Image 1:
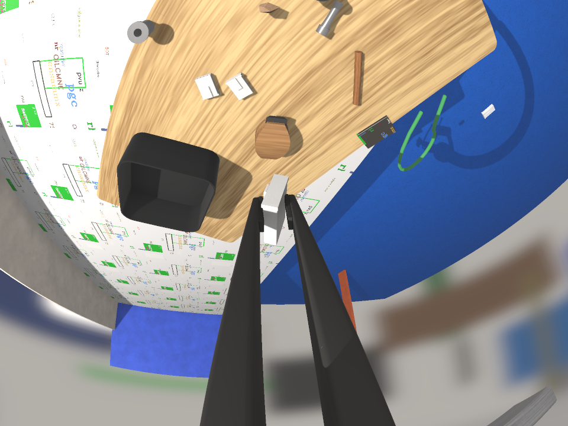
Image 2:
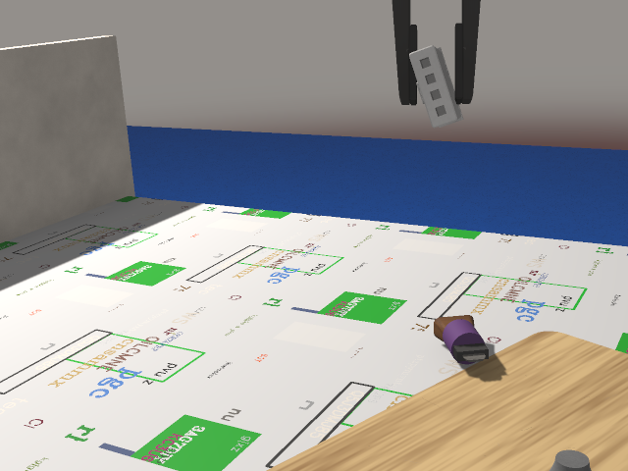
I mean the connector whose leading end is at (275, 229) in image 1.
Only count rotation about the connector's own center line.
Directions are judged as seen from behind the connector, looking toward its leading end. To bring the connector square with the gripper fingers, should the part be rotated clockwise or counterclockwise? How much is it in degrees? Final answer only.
counterclockwise, 18°

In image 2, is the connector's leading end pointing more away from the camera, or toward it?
toward

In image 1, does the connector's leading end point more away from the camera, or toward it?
away

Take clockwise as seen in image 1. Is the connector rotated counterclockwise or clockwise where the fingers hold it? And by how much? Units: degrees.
clockwise, 18°

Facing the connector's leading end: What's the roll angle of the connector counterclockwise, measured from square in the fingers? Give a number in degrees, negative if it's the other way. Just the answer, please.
+18

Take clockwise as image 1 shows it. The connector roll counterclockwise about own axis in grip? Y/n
no
